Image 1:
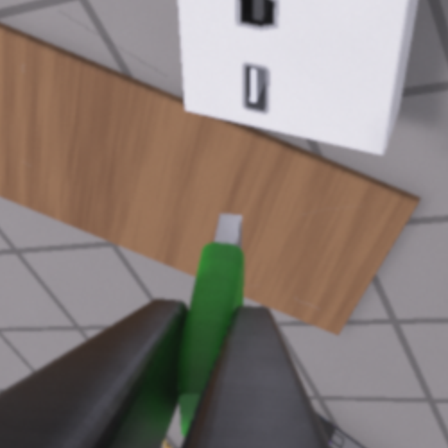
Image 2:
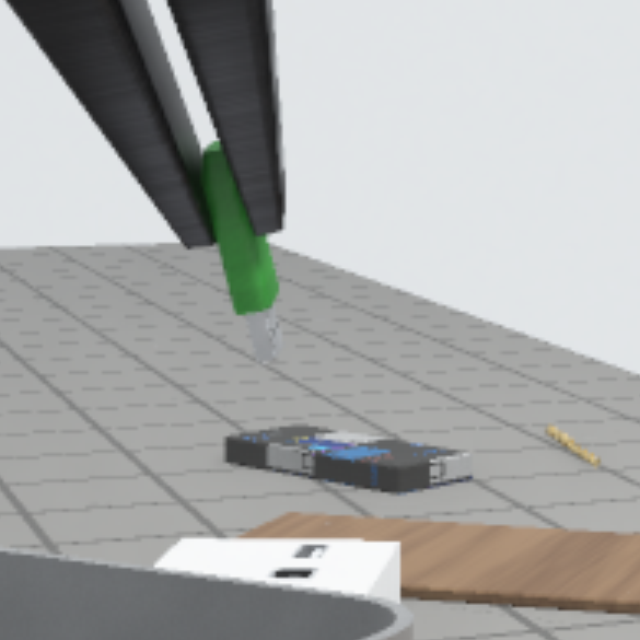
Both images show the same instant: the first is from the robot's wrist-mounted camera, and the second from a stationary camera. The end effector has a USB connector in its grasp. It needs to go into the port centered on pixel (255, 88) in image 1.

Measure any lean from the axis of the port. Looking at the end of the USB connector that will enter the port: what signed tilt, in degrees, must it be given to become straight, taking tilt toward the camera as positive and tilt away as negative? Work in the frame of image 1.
11.9°
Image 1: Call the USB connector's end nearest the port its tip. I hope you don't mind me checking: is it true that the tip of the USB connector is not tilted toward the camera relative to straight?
Yes
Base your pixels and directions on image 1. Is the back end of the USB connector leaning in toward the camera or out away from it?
toward
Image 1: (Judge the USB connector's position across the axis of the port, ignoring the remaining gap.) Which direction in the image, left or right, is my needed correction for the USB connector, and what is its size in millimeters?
Left, 8.5 mm
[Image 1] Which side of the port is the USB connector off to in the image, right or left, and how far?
Right, 8.5 mm
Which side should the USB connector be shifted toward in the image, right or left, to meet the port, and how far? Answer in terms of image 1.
Left, 8.5 mm
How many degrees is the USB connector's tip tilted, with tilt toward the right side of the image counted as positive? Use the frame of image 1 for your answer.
-8.0°
